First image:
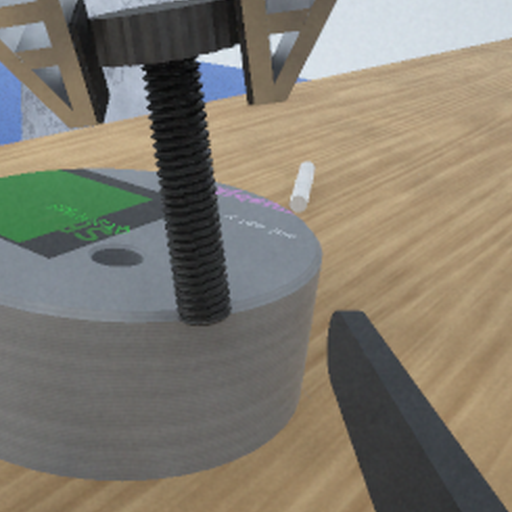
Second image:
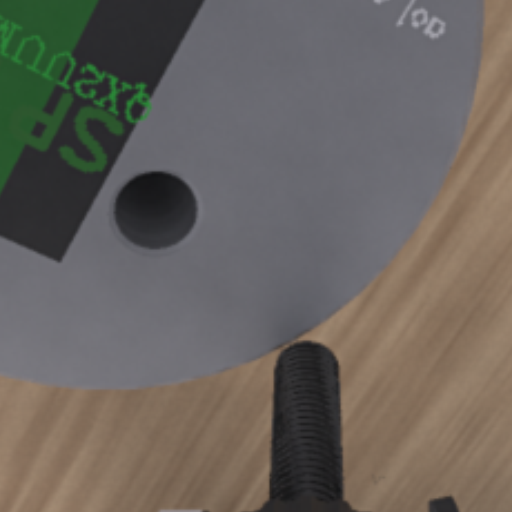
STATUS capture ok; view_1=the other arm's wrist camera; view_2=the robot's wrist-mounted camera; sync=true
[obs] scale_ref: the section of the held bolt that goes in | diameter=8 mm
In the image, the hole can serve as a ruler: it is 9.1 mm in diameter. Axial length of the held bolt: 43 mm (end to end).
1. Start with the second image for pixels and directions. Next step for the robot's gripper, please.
Swing the held bolt's rear end 12° right and 3° to the far side, pivoting on its tip. Shift the held bolt 11 mm left and 25 mm to the near side. Then push it straight in.
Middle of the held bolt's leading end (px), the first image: (205, 315)
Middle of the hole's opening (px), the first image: (117, 254)
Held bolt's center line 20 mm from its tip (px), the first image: (186, 183)
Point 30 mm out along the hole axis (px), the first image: (125, 79)
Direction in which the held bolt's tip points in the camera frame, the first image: [0.16, 0.92, 0.36]
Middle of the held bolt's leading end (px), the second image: (306, 367)
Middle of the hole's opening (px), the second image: (156, 213)
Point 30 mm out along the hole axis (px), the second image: (191, 351)
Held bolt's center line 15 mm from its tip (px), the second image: (306, 438)
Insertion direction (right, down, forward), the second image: [-0.21, -0.55, 0.81]
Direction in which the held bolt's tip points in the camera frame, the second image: [0.00, -0.56, 0.83]
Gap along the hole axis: 1 mm
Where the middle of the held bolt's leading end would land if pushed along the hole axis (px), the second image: (305, 363)
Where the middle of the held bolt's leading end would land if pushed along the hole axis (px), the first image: (204, 320)
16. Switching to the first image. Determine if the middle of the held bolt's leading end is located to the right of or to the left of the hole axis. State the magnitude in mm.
Right, 14 mm
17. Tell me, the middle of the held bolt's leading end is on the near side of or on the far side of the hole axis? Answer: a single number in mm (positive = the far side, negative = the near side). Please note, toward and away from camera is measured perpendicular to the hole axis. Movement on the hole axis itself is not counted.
-23
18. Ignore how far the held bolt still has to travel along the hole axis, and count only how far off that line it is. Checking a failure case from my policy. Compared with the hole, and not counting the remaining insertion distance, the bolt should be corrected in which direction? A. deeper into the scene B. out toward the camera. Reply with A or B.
A
